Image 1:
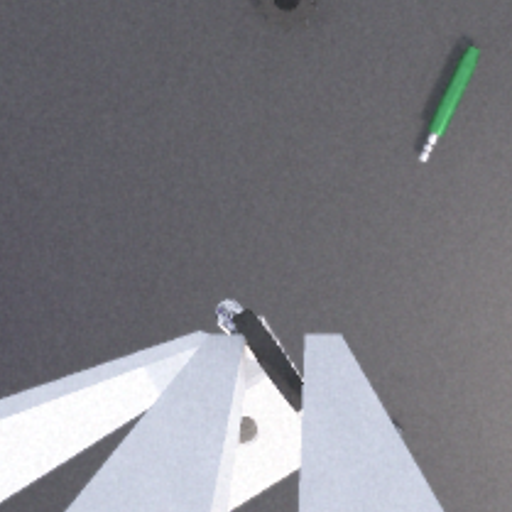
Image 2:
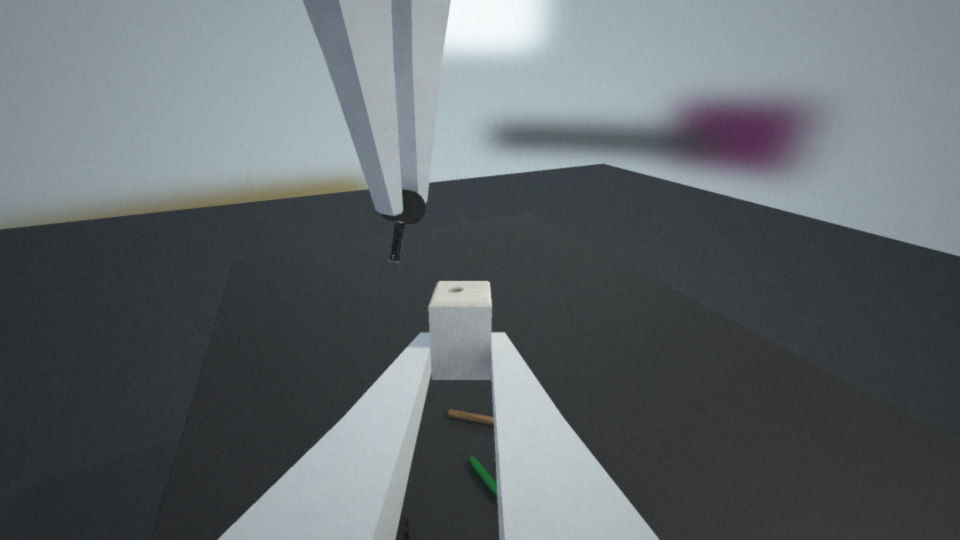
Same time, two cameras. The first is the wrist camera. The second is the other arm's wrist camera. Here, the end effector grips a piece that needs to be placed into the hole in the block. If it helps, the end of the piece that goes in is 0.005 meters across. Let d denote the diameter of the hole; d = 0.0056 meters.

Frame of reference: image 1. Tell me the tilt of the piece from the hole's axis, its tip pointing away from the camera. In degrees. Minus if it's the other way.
-2
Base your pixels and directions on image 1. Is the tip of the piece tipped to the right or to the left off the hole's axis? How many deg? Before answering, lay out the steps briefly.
Tip at [227, 312]
20 mm back along its center line: [267, 355]
If it were straight, that would be at [232, 357]
The difference has a component of 35.3 px to the right
At about 6.43 px/mm, that's 35.3 / 6.43 = 5.5 mm
Its tail end leans asin(5.5 / 20) = 16° that way, so its tip points to the left
So: 16° left
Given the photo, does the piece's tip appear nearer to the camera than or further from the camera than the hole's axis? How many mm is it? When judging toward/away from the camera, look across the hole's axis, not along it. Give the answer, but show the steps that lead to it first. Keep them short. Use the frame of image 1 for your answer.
Image 1: tip at [227, 312], hole at [242, 431]
Image 2: tip at [394, 261], hole at [454, 289]
Let g be the gap along the axis, d the offset away from image 1's camera, and s the offset to the right in image 1
s ≈ -0.5 mm
In image 1 it looks -20.4 mm out along the axis: 0.46 g + 0.89 d = -20.4
In image 2 it looks 11.5 mm out along the axis: 0.94 g - 0.17 d + 0.29 s = 11.5
Solving: g = 7.5 mm, d = -26.8 mm
So: 26.8 mm nearer
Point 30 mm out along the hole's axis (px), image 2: [452, 207]
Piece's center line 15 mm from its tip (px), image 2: [399, 224]
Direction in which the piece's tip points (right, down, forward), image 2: [-0.16, 0.99, 0.05]
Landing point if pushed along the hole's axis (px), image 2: [395, 280]
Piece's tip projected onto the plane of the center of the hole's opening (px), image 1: [226, 298]
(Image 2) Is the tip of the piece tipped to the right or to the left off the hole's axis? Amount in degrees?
11° left
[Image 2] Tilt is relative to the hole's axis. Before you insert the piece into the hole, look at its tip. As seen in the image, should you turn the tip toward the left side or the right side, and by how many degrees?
The right side, 11 degrees
